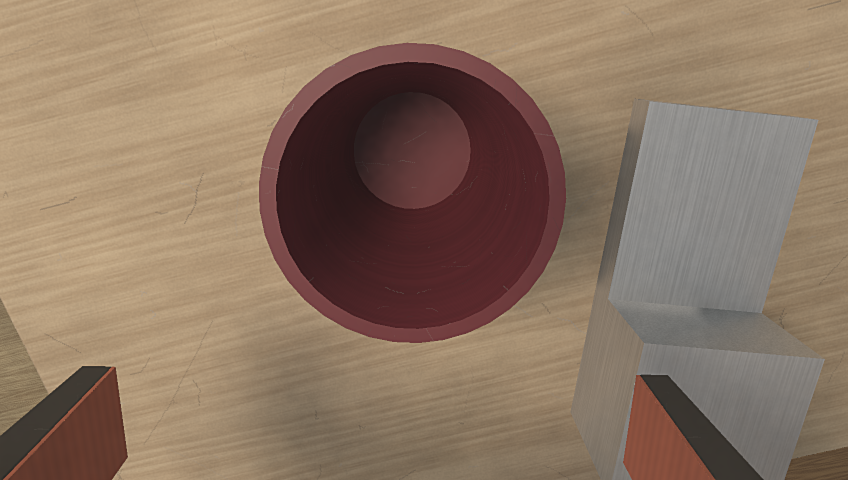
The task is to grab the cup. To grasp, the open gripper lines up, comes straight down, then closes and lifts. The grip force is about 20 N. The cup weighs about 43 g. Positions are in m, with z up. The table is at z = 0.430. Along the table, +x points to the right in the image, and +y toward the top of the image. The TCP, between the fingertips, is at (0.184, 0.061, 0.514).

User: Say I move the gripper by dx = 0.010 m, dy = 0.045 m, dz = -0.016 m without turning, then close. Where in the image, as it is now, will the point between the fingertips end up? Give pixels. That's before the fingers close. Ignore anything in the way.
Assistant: (423, 197)

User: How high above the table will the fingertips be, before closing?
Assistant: 0.068 m

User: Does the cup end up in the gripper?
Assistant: Yes.
